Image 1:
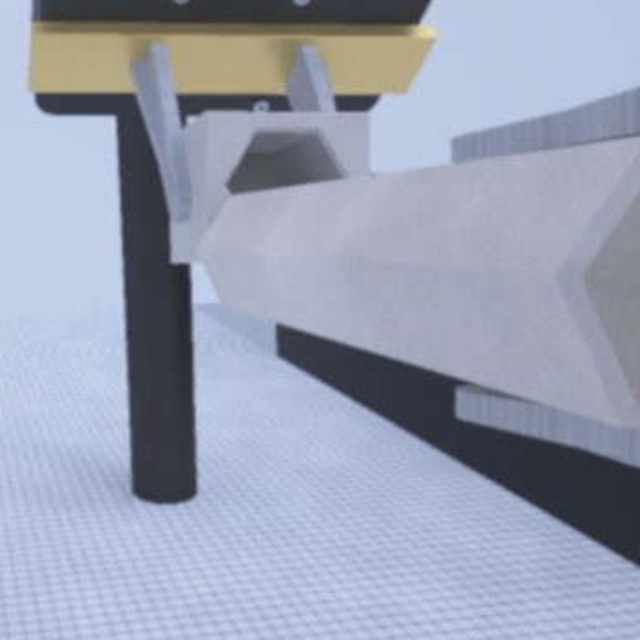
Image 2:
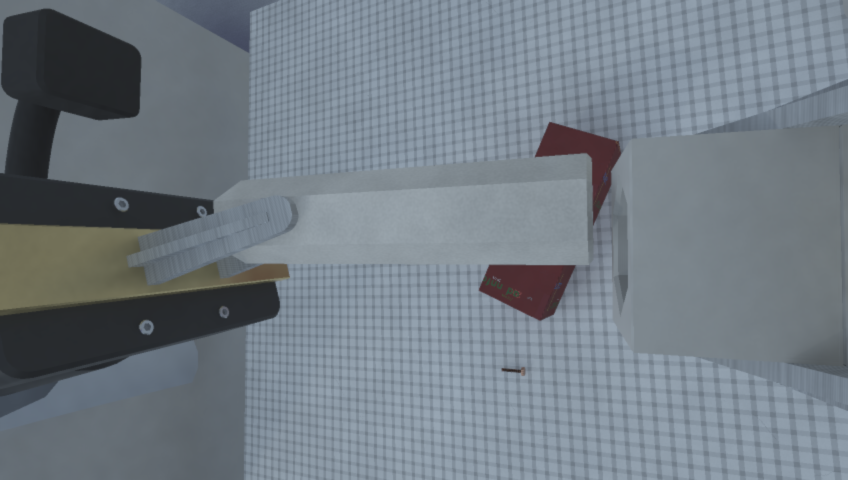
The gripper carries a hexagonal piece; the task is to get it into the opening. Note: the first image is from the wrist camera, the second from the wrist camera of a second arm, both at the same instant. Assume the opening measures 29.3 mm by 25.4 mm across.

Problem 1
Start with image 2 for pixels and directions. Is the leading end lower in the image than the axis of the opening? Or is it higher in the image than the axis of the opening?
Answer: Higher

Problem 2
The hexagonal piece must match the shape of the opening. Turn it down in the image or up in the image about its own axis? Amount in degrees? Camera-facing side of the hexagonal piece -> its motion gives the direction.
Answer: Up, 5 deg

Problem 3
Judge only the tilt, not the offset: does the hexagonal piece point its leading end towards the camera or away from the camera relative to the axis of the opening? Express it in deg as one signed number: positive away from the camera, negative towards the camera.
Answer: -3

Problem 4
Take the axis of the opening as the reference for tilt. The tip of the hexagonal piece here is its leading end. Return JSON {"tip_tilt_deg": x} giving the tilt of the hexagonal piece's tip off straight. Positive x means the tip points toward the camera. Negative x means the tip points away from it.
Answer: {"tip_tilt_deg": 3}

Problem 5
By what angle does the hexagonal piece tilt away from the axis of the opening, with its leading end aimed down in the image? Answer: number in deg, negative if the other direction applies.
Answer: -1

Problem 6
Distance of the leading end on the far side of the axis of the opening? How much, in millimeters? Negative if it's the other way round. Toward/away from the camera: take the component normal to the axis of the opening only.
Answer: 16.5

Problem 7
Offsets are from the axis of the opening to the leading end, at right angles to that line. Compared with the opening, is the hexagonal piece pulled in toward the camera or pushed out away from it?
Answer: Pushed out
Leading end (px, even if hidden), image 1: (256, 253)
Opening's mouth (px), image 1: (288, 185)
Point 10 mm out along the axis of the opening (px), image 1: (305, 180)
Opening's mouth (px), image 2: (619, 245)
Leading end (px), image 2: (592, 209)
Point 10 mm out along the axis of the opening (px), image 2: (572, 245)
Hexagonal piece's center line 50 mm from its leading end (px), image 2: (414, 215)
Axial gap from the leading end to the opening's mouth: 4.7 mm
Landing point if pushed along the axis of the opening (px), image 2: (611, 208)
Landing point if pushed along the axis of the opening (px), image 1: (249, 253)
